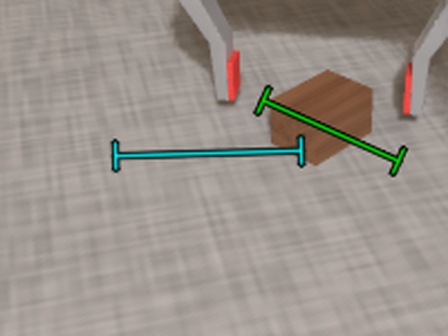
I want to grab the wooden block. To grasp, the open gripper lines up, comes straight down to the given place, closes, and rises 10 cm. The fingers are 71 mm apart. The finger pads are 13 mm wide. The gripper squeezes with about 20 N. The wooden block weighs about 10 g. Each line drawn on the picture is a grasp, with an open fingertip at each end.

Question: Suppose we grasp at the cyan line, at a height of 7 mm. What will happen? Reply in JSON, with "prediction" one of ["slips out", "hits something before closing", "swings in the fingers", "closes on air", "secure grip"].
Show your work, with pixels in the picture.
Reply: Open fingertips: (115, 155) and (301, 150)
Way in: a finger hits the wooden block at (305, 113).
Answer: {"prediction": "hits something before closing"}
